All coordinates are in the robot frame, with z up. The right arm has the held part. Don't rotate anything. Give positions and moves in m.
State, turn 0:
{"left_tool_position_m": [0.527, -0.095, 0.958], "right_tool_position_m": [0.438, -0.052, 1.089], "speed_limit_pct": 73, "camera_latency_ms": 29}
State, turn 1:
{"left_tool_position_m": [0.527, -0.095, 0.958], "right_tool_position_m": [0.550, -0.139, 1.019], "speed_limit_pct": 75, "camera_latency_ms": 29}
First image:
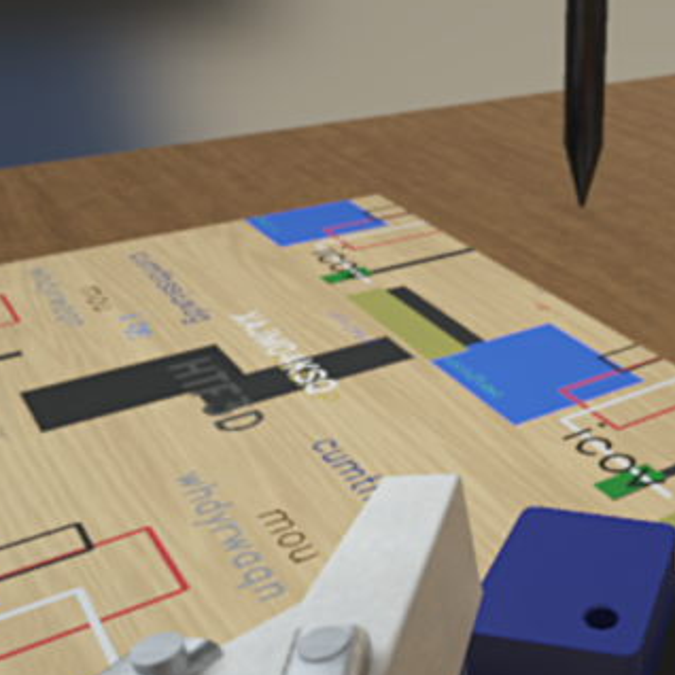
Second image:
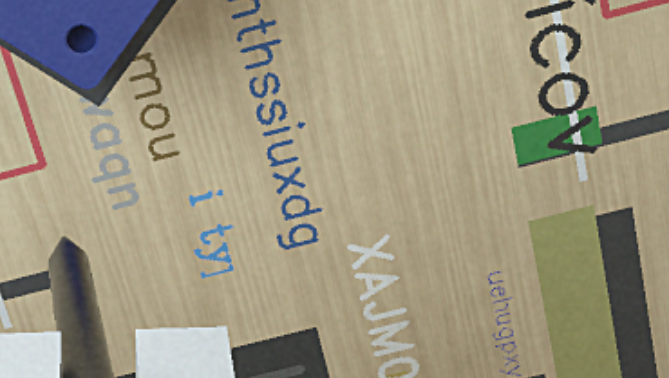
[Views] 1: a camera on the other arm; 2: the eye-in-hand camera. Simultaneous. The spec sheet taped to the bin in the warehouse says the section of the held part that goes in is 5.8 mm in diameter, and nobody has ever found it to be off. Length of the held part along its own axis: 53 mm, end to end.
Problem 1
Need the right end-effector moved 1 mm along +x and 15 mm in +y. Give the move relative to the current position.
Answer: [0.001, 0.015, 0.000]

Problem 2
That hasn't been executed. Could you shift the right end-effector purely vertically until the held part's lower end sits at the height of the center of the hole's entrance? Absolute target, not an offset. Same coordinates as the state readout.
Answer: [0.550, -0.139, 0.938]
